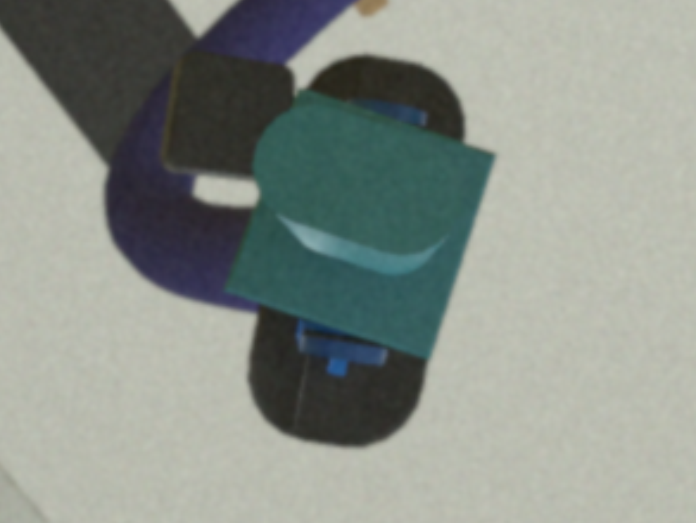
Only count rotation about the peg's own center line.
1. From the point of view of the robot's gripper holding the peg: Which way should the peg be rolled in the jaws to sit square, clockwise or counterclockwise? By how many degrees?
clockwise, 9°
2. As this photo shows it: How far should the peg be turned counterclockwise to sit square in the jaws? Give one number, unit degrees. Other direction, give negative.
9
